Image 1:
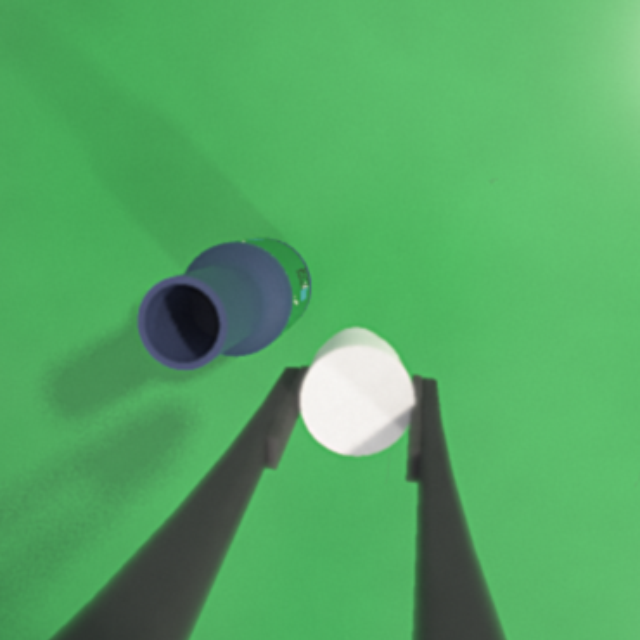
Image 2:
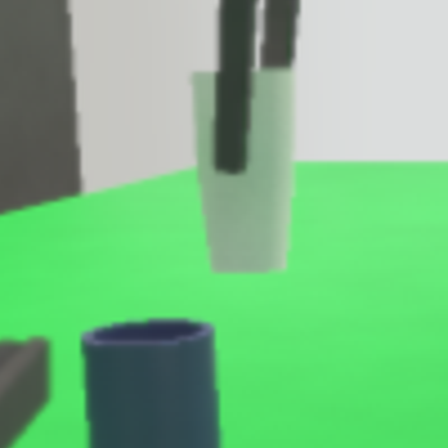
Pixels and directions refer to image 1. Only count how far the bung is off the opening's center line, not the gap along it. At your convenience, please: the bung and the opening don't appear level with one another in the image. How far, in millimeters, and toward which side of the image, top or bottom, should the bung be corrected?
Toward the top, 5 mm
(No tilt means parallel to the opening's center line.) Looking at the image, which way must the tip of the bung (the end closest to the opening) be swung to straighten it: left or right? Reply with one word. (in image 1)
right
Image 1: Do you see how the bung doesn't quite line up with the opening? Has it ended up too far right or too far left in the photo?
It's ended up too far right.
